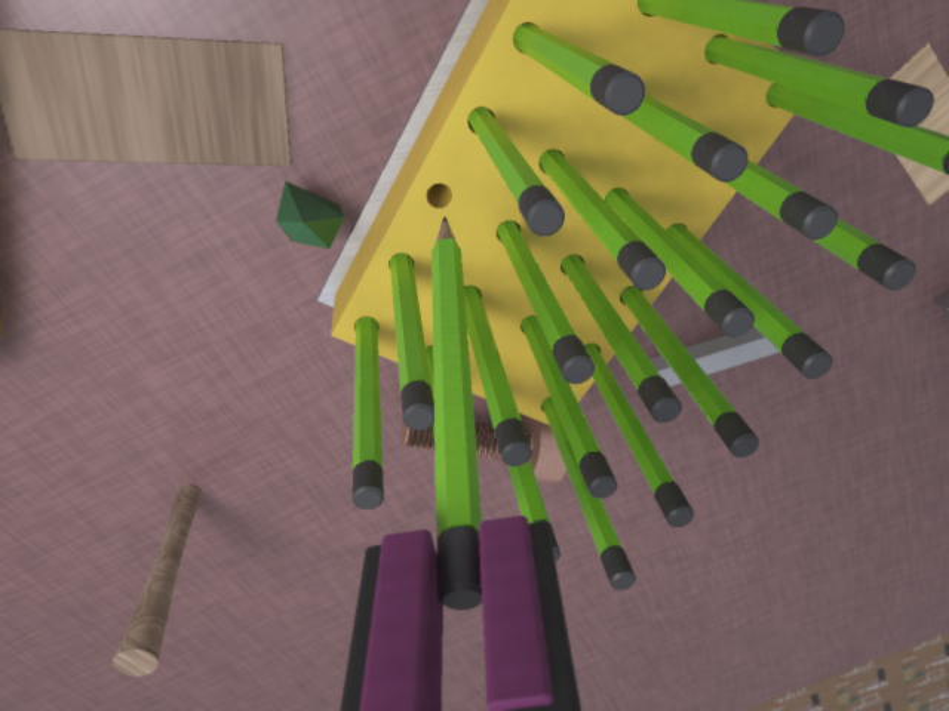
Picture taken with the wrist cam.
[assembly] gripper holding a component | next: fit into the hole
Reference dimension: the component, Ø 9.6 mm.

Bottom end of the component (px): [444, 217]
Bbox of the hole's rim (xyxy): [426, 183, 452, 208]
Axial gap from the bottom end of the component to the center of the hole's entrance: 44.1 mm
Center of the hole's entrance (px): [439, 196]
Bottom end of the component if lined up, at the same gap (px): [451, 235]
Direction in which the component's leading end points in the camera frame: [-0.06, -0.67, 0.74]
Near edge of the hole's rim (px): [435, 184]

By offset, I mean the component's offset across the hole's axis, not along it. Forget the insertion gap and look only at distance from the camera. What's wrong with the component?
Too close to the camera.
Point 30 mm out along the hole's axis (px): [447, 221]

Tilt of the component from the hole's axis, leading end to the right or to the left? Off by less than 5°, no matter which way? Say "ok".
Right

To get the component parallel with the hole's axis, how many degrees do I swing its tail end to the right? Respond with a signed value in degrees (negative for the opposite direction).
7
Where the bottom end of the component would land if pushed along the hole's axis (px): [433, 180]

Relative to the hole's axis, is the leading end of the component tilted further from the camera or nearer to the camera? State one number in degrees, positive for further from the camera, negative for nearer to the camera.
-9

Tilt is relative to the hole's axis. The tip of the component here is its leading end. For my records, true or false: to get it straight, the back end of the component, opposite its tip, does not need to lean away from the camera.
True
